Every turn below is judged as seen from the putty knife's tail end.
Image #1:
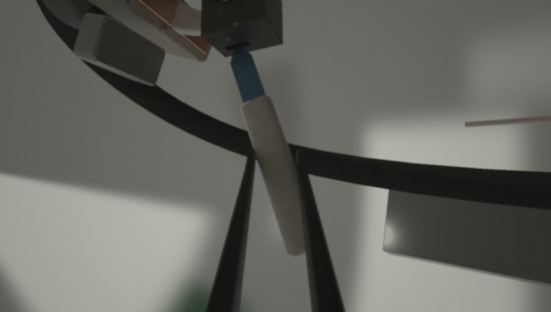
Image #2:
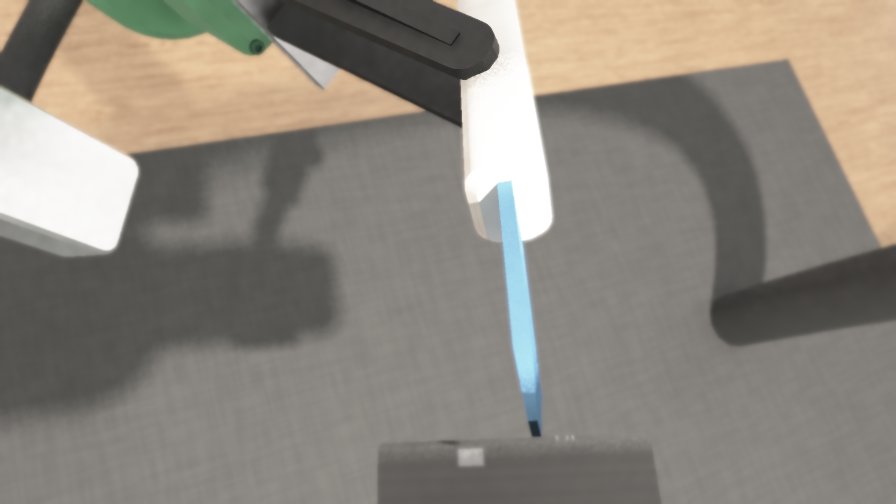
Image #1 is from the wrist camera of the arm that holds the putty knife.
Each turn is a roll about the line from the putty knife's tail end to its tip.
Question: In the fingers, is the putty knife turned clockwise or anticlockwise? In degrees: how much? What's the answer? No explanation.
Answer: 11 deg anticlockwise

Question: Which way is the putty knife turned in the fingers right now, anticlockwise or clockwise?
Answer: Anticlockwise
